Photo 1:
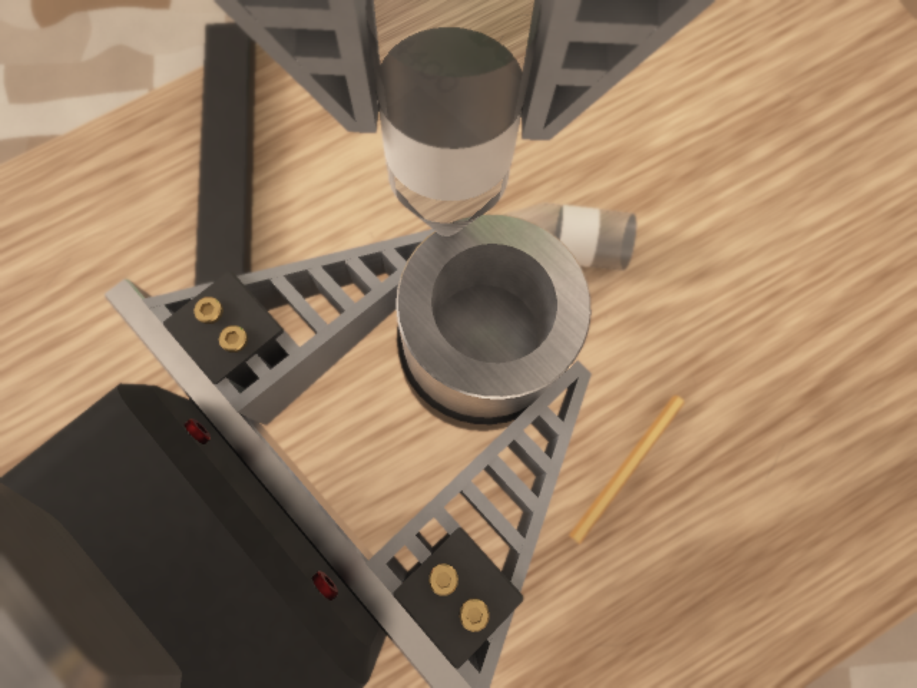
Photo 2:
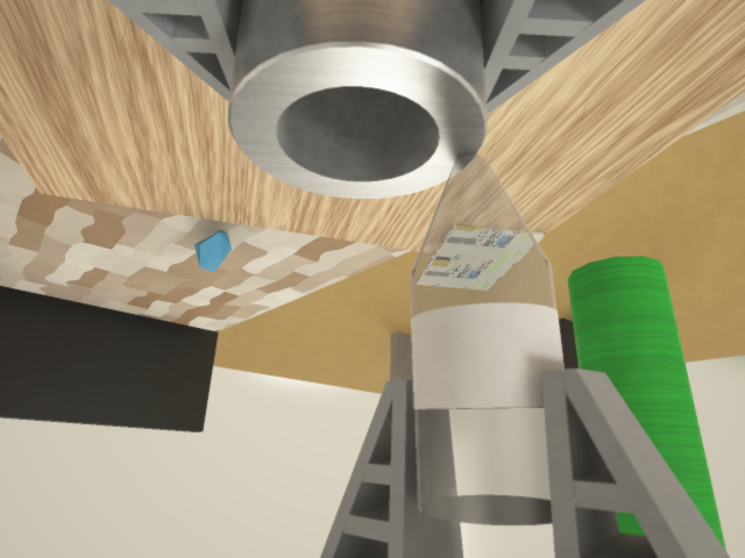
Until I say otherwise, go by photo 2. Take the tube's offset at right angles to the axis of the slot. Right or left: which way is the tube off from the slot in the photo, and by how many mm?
Right, 17.2 mm
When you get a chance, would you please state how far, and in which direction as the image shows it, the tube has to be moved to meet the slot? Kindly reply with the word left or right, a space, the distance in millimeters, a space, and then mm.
left 17.2 mm
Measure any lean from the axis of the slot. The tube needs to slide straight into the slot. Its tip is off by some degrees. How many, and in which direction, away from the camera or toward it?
2 degrees, toward the camera.
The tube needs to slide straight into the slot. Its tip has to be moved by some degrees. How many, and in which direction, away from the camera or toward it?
2 degrees, away from the camera.
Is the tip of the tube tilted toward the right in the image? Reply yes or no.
no
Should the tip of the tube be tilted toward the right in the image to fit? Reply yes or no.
yes
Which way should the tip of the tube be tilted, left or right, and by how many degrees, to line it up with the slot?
Right, 2 degrees
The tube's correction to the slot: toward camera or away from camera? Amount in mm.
Toward camera, 6.6 mm.
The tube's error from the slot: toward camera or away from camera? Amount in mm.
Away from camera, 6.6 mm.
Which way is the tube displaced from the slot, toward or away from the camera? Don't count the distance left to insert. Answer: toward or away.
away
